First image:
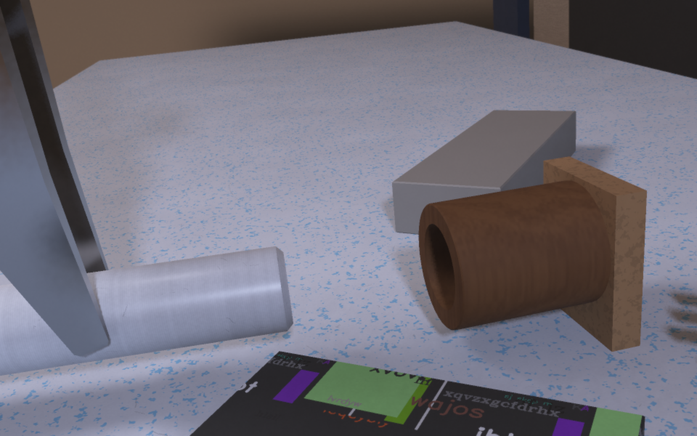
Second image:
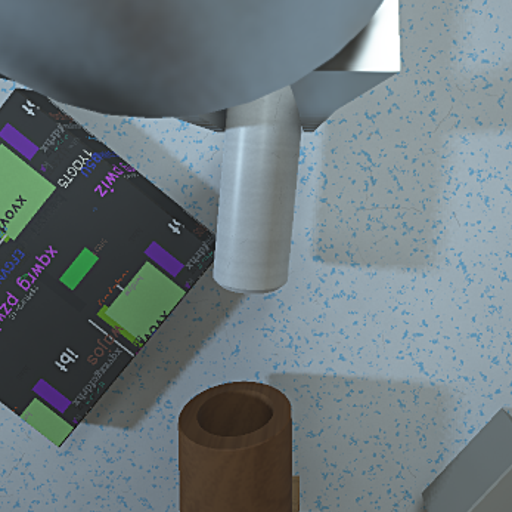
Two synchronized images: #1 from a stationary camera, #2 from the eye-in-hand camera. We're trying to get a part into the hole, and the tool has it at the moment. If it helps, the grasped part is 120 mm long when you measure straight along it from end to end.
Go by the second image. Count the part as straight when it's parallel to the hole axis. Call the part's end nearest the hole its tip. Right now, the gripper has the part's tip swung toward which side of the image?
Left

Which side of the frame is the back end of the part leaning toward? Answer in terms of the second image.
Right

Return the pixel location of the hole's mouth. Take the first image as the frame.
(439, 266)

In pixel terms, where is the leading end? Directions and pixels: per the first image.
(288, 287)

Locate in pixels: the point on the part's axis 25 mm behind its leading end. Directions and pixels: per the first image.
(202, 300)

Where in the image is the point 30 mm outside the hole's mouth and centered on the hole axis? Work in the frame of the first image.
(341, 285)

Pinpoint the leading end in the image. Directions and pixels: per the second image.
(250, 282)

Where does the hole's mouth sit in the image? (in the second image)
(236, 411)

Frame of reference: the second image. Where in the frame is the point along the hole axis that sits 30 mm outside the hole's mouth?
(235, 325)

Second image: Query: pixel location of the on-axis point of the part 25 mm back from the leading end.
(256, 209)

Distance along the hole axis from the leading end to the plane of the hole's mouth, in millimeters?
44.9 mm

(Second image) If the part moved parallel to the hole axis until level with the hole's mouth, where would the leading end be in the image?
(251, 411)

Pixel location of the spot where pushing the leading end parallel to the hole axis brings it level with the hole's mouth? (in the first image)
(433, 260)

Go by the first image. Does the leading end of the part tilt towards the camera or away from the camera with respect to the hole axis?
Towards

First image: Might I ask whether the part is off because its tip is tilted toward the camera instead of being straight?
Yes

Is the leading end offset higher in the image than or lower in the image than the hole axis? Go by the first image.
Higher

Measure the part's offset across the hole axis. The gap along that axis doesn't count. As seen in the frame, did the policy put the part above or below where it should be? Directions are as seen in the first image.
Above
